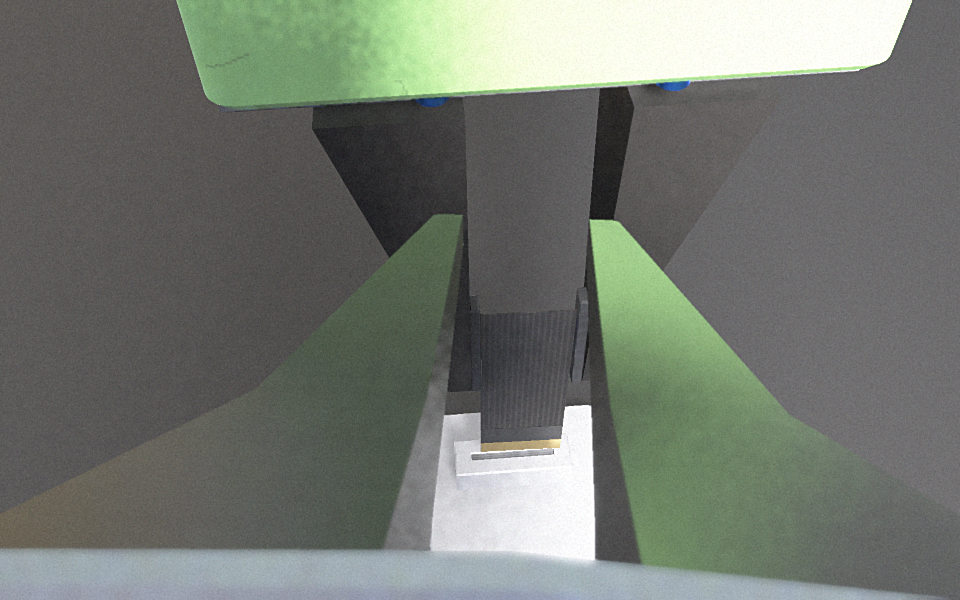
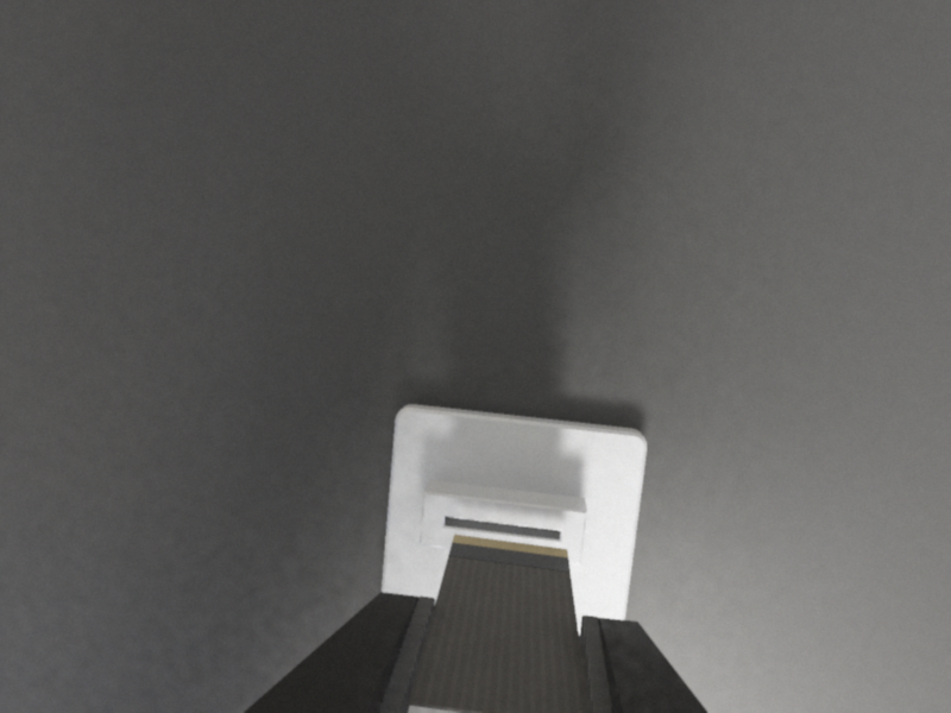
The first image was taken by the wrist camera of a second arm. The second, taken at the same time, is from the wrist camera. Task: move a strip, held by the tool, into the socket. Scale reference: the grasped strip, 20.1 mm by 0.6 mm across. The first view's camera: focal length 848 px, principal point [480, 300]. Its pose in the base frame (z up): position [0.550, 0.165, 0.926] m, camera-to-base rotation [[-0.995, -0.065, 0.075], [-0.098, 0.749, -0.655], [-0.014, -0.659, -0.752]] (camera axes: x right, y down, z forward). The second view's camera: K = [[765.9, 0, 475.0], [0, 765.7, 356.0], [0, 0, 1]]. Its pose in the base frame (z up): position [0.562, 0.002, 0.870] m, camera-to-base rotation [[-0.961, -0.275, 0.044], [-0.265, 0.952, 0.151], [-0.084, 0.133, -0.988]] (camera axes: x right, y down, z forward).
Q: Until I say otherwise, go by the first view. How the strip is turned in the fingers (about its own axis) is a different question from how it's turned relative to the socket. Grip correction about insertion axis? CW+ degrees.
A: -2°

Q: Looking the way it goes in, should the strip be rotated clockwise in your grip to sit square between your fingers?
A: No

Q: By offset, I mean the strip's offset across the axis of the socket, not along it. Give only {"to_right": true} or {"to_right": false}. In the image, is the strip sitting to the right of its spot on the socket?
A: {"to_right": true}

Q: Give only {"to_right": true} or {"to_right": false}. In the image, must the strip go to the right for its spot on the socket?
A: {"to_right": false}

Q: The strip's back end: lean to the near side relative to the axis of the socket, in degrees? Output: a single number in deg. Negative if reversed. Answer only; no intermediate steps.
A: -1

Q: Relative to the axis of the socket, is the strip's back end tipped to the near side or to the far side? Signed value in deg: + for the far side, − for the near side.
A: 1

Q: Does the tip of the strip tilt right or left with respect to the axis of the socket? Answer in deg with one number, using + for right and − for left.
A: -1

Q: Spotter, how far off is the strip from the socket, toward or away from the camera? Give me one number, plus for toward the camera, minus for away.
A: +0.8 mm

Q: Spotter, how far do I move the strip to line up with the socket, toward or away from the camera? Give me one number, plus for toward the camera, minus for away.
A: -0.8 mm
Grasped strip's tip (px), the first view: [520, 448]
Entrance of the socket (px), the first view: [512, 453]
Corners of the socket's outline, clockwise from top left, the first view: [471, 453], [553, 447], [554, 453], [471, 459]
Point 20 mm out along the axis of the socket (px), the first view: [514, 409]
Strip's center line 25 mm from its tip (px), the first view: [524, 390]
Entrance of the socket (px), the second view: [502, 528]
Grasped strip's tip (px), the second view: [510, 543]
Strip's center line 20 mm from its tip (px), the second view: [507, 591]
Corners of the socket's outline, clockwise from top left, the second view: [444, 517], [561, 531], [560, 540], [443, 526]
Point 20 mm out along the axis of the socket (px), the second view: [495, 574]
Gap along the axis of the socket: 3.7 mm
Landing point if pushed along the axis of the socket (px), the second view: [511, 535]
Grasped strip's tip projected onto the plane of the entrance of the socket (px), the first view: [520, 456]
